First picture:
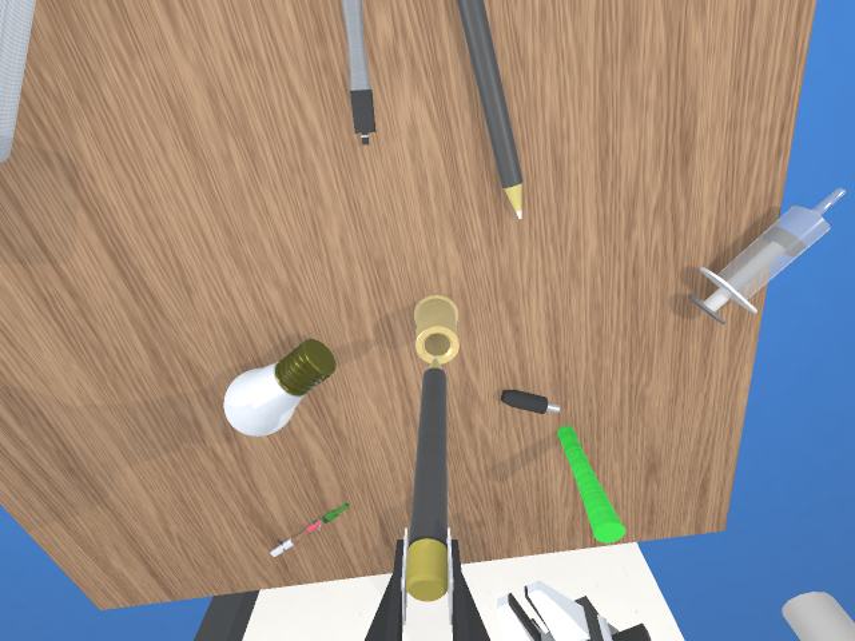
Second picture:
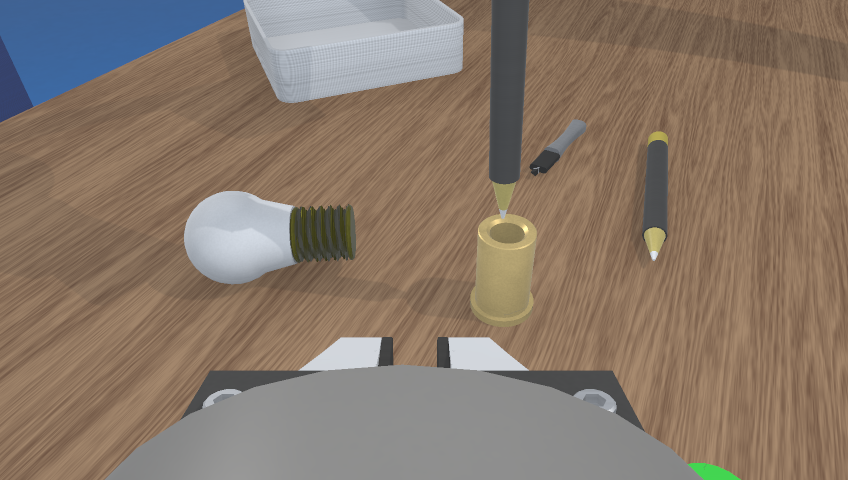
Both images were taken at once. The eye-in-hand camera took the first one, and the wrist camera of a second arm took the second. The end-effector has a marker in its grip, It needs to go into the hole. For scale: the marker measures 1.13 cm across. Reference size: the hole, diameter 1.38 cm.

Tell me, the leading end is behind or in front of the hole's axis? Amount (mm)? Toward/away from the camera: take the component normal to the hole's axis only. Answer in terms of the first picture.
2 mm behind
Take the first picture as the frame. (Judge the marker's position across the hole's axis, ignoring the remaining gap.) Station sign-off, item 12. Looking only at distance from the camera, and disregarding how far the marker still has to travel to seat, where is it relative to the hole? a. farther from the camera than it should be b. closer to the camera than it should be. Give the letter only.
a
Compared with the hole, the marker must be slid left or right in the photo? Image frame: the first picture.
Right
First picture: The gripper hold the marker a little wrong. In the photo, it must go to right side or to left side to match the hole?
Right side
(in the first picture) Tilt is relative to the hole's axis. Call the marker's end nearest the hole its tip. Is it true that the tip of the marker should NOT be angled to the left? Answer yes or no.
no
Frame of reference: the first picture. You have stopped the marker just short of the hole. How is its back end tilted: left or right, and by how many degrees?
Left, 2°
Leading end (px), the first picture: [435, 357]
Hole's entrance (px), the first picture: [437, 346]
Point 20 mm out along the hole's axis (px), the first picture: [438, 366]
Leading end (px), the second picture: [502, 217]
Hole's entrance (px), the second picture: [507, 230]
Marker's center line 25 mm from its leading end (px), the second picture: [504, 161]
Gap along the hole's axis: 7 mm
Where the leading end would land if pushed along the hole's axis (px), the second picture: [501, 232]
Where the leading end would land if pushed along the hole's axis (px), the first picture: [435, 350]
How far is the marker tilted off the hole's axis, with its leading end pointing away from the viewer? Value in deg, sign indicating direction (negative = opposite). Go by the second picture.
-1
